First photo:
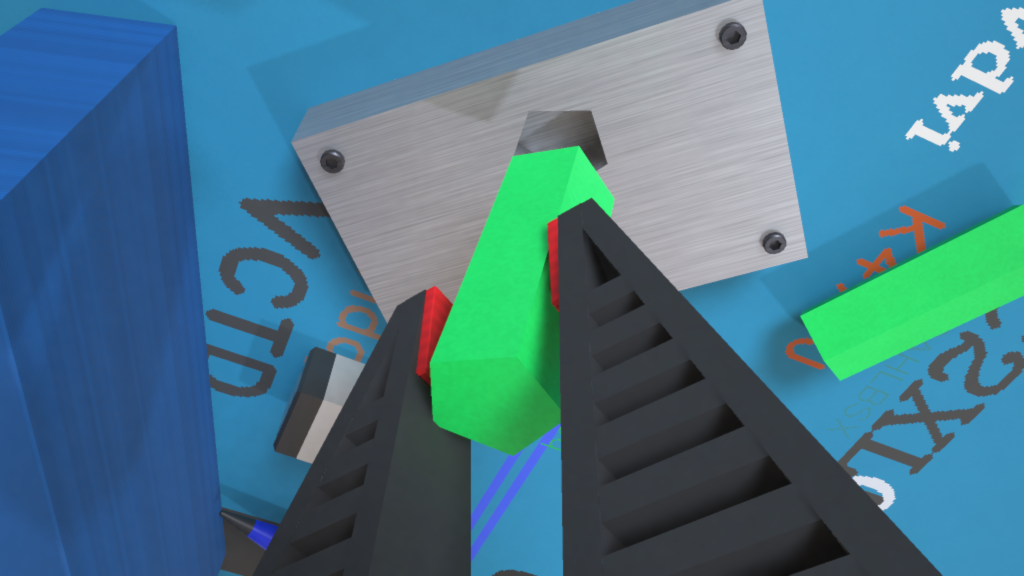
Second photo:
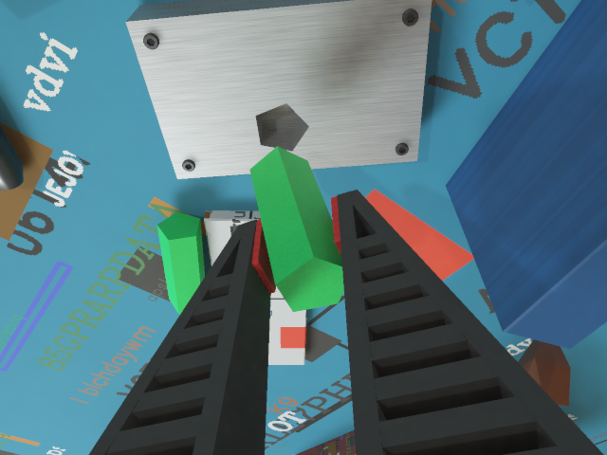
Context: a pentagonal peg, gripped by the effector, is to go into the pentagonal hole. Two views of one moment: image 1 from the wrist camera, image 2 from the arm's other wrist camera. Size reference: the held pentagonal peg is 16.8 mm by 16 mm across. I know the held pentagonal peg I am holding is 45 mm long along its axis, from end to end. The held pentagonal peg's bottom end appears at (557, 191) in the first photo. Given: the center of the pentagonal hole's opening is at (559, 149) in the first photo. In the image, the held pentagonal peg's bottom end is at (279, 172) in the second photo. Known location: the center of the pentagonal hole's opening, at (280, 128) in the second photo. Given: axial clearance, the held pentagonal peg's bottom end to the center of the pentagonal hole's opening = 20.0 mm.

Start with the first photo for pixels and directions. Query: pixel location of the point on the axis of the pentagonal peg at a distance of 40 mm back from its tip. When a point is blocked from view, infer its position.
(501, 372)

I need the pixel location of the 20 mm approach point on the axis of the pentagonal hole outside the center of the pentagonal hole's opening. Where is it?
(562, 207)

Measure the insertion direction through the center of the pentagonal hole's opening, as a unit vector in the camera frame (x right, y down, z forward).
[0.02, -0.58, 0.82]

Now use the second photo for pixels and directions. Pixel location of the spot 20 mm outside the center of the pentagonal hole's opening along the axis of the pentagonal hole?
(278, 164)

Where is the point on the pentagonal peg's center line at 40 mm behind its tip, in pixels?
(309, 269)

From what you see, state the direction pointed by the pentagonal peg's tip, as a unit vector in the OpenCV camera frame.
[-0.21, -0.63, 0.75]

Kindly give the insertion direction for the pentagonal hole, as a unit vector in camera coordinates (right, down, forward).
[-0.01, -0.66, 0.75]

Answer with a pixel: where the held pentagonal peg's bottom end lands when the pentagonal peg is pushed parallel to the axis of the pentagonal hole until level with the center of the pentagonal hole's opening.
(281, 137)

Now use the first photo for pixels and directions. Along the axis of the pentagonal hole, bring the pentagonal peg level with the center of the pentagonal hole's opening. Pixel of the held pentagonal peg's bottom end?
(554, 135)

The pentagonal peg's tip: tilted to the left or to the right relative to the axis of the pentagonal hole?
Right

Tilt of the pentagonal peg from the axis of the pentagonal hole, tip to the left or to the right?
Right

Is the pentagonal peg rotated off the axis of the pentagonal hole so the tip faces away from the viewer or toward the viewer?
Toward

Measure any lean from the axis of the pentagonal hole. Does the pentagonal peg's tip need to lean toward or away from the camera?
It needs to lean away from the camera.

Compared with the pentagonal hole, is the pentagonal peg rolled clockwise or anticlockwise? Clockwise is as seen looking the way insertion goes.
Anticlockwise

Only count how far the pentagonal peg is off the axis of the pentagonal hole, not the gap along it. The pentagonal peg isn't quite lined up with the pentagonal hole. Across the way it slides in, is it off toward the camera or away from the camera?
toward

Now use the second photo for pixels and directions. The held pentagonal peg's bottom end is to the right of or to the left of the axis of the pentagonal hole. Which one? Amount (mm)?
Right, 0.4 mm
